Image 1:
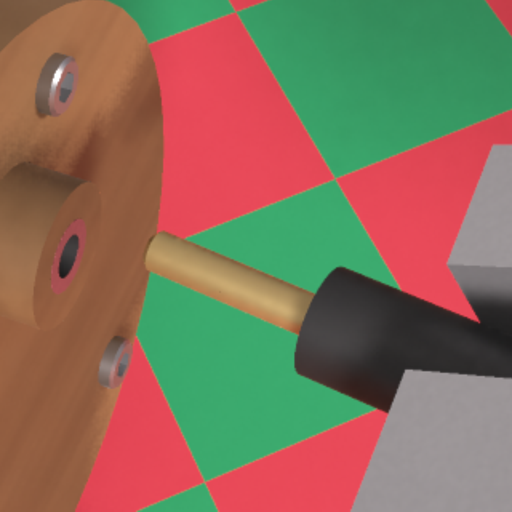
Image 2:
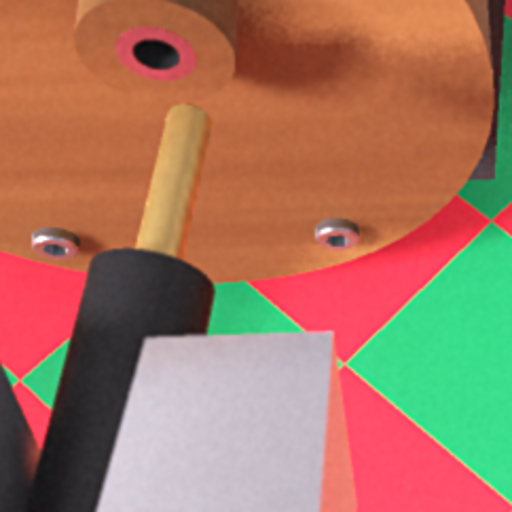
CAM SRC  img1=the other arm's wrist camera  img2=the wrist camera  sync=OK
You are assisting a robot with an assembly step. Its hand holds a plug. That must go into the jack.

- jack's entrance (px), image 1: (68, 256)
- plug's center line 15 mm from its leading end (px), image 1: (291, 308)
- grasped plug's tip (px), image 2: (191, 113)
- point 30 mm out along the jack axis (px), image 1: (371, 353)

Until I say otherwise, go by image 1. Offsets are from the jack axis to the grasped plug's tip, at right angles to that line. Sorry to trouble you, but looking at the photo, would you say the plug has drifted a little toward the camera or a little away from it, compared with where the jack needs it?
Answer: away
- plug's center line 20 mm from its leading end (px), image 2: (148, 301)
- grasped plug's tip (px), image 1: (150, 248)

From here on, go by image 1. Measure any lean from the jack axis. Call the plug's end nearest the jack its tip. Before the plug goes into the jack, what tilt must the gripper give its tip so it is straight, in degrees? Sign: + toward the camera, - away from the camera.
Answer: +5°

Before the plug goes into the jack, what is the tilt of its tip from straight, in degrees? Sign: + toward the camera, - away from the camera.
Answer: -5°
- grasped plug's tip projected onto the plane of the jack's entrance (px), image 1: (85, 227)

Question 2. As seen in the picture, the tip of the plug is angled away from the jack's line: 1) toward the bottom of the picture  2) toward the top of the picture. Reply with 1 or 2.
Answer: 2
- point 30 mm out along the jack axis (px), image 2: (132, 338)
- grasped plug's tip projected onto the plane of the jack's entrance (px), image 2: (195, 55)

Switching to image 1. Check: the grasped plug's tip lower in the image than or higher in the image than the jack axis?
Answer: higher
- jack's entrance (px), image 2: (156, 54)
